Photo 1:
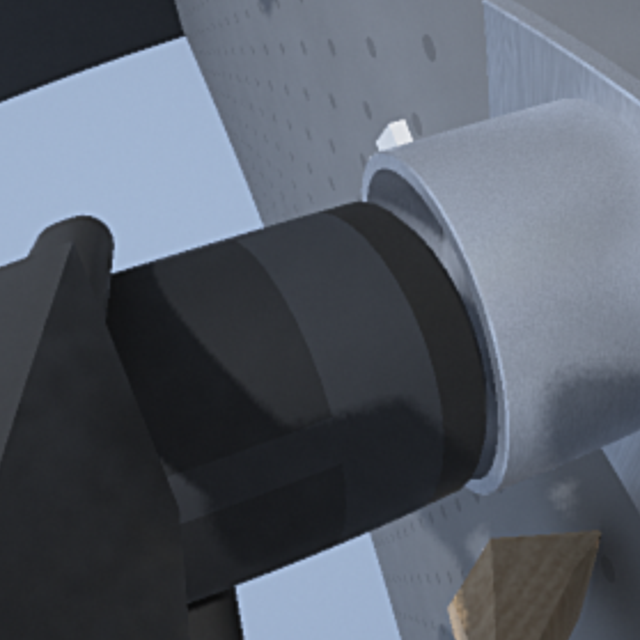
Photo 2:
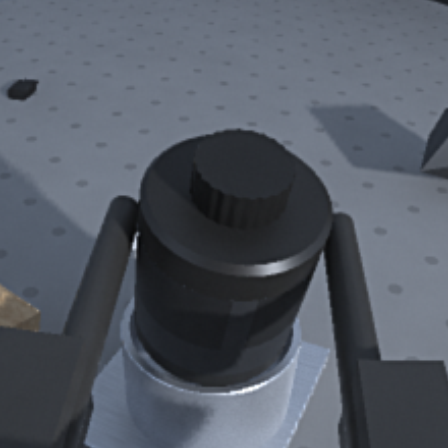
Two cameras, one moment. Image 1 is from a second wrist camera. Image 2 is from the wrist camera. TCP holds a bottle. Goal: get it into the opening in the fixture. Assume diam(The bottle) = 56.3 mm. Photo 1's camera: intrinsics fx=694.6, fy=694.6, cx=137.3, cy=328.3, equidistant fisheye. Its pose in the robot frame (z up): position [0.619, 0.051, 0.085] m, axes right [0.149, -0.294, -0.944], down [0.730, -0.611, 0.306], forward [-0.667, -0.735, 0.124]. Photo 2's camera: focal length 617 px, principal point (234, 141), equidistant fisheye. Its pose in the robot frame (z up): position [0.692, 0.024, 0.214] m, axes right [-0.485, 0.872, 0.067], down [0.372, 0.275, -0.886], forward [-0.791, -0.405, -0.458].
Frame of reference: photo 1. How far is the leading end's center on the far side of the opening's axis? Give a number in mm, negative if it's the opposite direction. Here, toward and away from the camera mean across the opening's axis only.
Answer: -4.5
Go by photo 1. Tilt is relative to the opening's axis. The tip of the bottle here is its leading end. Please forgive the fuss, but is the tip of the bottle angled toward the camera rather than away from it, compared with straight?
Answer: No
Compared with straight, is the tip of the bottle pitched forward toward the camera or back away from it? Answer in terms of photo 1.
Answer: The tip is pitched back away from the camera.
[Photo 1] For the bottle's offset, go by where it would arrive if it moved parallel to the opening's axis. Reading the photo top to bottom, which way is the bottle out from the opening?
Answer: Toward the bottom
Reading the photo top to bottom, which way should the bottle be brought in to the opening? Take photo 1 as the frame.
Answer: Toward the top
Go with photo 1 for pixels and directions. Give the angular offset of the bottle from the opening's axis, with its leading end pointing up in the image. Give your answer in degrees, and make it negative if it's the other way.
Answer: +1.6
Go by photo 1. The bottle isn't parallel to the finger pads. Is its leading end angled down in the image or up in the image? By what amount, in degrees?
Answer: 5.1° down
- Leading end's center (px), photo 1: (400, 348)
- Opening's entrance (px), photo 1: (425, 325)
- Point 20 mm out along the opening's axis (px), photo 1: (329, 358)
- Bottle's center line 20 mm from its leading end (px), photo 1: (305, 384)
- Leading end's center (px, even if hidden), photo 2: (211, 320)
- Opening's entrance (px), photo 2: (211, 324)
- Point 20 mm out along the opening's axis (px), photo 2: (214, 285)
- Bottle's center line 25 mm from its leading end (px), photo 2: (219, 280)
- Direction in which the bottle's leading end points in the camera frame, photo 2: [-0.14, 0.75, 0.64]
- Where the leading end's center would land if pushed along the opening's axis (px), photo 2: (210, 334)
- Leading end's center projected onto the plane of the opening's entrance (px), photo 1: (435, 336)
